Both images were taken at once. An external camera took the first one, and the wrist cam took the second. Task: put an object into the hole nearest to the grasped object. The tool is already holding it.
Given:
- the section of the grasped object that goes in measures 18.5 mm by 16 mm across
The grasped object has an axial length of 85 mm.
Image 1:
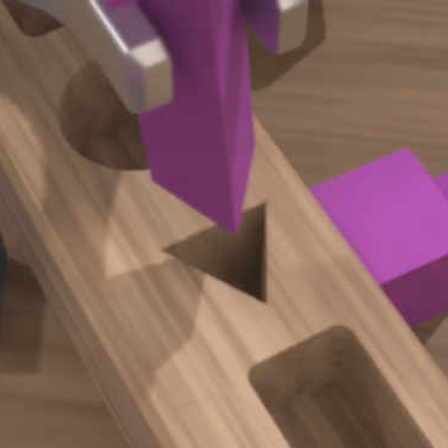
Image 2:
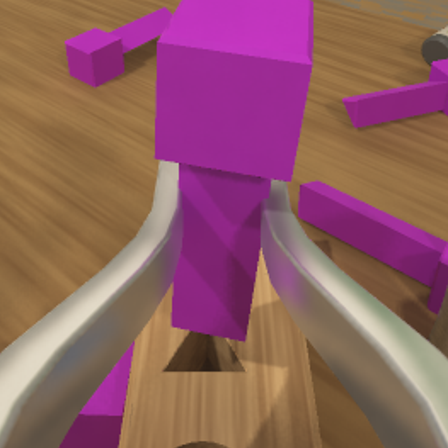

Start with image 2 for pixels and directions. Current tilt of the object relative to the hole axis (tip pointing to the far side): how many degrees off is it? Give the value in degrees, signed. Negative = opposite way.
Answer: 1.2
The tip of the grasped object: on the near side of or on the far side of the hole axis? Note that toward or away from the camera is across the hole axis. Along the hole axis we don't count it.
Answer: Near side
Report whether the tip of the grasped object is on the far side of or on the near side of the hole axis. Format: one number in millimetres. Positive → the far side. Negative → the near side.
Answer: -2
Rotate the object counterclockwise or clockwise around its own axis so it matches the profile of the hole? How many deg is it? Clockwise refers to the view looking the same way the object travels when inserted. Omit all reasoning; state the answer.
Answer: 9.2° counterclockwise
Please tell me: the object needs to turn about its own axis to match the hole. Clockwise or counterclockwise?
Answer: Counterclockwise
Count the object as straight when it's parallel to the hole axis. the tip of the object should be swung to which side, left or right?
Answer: right
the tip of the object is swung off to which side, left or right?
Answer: left
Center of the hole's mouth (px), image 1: (230, 250)
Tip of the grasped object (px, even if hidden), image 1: (215, 191)
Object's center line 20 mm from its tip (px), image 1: (204, 115)
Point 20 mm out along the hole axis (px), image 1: (231, 183)
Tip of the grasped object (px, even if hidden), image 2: (211, 317)
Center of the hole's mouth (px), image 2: (205, 347)
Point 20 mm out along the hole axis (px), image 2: (204, 298)
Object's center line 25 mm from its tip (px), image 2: (218, 249)
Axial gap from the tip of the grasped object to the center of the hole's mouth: 16 mm
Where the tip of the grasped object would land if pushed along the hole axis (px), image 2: (211, 356)
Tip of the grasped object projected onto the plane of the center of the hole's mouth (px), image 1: (215, 244)
